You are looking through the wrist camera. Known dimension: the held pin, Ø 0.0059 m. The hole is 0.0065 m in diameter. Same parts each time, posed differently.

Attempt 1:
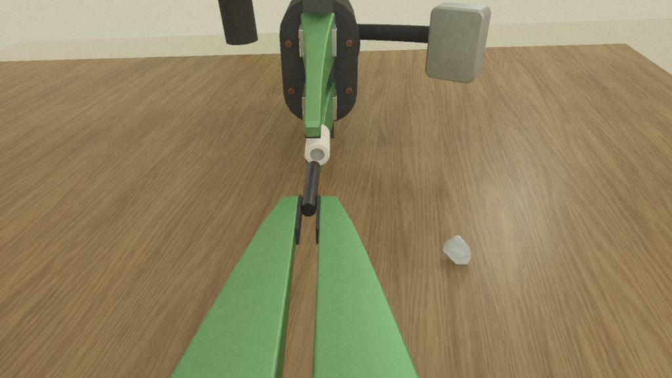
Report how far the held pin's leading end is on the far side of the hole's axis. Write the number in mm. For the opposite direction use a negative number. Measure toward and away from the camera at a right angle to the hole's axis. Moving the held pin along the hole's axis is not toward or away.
3.1
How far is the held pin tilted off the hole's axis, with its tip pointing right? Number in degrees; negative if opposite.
2
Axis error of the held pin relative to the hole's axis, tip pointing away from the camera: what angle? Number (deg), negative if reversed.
2
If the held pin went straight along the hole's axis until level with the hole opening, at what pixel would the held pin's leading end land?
(314, 161)
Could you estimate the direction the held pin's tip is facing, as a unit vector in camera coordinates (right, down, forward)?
[0.02, -0.49, 0.87]

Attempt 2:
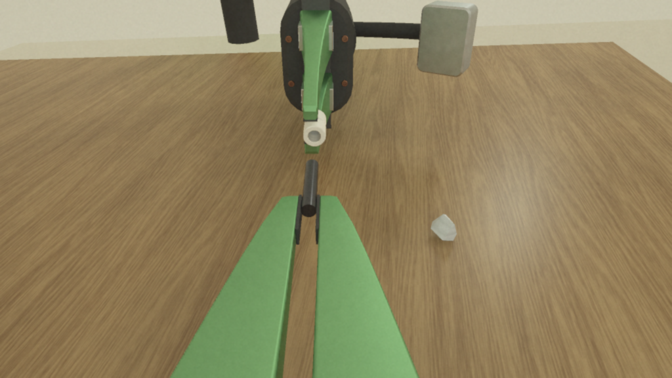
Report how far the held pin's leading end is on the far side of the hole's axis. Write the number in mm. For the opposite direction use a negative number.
0.0
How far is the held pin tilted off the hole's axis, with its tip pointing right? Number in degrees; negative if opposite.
0
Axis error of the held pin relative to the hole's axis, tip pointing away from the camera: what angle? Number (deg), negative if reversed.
0
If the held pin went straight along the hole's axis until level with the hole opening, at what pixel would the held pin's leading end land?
(314, 136)
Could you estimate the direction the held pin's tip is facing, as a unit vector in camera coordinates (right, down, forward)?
[-0.01, -0.52, 0.86]

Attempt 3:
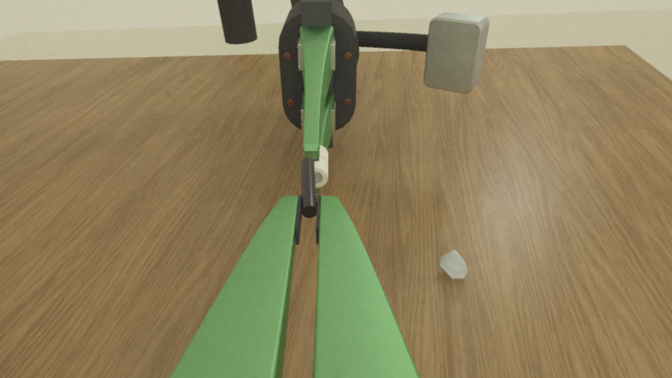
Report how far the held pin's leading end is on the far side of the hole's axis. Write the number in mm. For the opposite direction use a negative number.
-9.4
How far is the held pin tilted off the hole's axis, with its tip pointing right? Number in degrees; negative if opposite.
-4
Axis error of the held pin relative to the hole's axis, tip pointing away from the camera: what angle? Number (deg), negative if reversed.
-1
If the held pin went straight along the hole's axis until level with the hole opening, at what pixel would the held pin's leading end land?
(307, 159)
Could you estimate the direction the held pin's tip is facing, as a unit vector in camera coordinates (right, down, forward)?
[-0.08, -0.56, 0.83]
